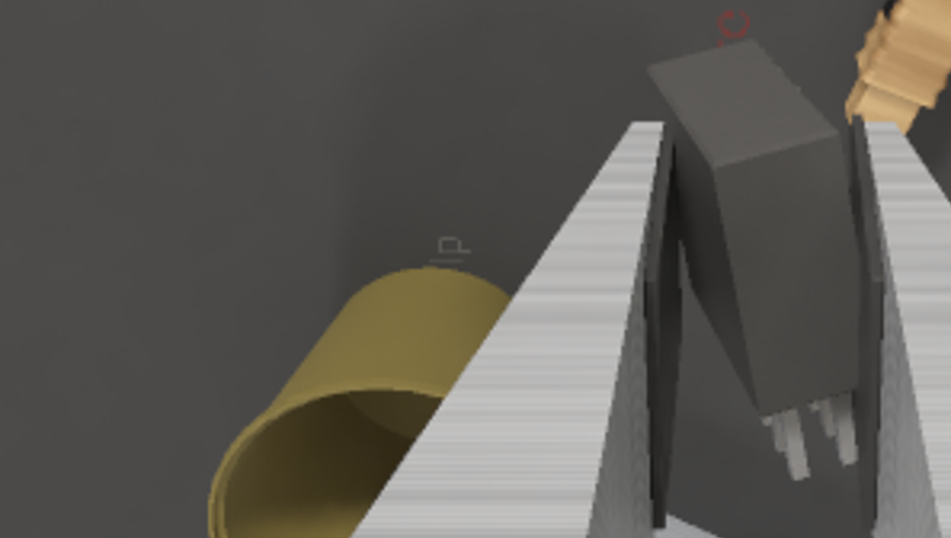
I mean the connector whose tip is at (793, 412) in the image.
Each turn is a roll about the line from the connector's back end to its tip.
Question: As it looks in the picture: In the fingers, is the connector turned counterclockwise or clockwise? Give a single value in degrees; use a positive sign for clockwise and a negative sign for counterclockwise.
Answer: -16
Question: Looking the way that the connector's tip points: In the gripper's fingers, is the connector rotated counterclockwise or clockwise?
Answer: counterclockwise
